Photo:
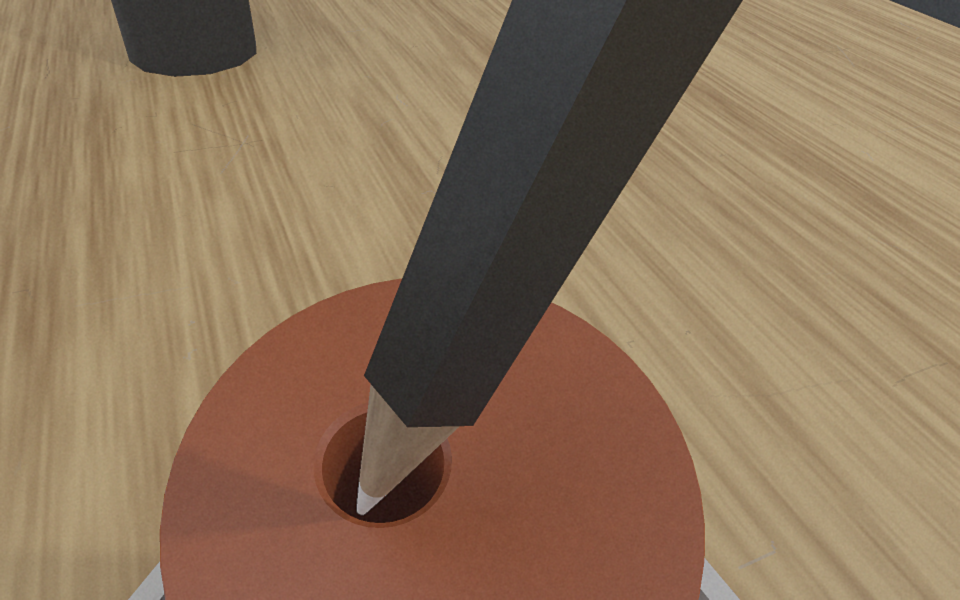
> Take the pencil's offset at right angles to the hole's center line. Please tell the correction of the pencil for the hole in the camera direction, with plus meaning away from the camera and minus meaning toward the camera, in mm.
+4.4 mm
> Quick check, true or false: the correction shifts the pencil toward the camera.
False
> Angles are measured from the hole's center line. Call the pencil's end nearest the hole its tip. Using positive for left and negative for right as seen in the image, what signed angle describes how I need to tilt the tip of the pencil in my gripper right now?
-17°
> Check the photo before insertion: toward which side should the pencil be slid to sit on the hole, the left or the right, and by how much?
The right, 2.2 mm
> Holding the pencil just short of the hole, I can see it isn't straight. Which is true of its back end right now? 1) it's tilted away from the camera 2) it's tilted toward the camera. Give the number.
1
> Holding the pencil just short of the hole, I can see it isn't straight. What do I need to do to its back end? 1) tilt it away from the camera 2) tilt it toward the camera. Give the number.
2
